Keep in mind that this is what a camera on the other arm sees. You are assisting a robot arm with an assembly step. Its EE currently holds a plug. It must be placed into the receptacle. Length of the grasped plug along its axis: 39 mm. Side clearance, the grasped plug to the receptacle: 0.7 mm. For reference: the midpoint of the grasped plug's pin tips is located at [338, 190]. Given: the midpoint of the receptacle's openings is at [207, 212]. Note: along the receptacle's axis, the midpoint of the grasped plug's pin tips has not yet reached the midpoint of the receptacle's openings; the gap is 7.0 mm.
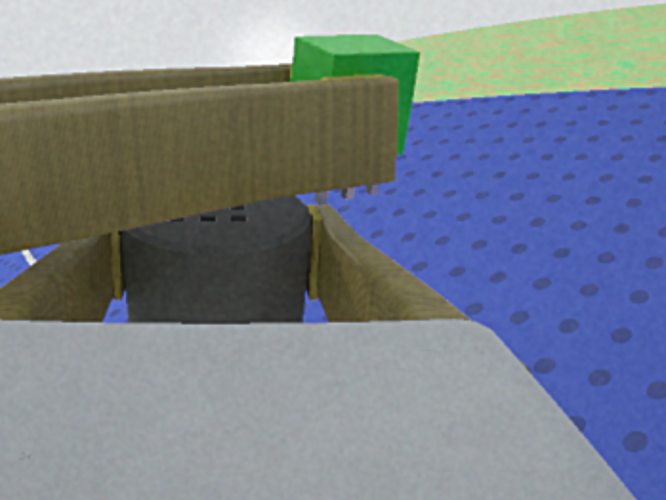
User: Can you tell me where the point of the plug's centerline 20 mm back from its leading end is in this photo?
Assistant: [348, 118]
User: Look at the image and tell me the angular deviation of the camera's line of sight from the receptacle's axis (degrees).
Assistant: 68
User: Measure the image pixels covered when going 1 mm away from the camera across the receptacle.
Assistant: 1.5
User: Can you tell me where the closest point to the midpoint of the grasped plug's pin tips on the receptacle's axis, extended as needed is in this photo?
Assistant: [207, 187]
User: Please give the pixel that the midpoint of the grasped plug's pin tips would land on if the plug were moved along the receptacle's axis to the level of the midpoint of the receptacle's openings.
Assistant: [336, 215]
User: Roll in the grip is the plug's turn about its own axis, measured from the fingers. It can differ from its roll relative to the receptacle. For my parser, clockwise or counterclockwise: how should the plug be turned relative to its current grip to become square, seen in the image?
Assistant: clockwise
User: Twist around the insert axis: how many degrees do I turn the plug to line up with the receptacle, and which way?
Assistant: 24°, clockwise
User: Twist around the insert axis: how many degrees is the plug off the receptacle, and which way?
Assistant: 24°, counterclockwise
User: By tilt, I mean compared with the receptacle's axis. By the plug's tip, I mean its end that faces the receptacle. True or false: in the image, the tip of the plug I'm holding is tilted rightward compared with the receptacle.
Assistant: False
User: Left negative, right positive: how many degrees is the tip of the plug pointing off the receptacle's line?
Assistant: -3°
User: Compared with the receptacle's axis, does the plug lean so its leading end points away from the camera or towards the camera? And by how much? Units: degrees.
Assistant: 7 deg away
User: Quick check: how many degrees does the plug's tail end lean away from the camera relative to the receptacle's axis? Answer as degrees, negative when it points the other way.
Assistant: -7
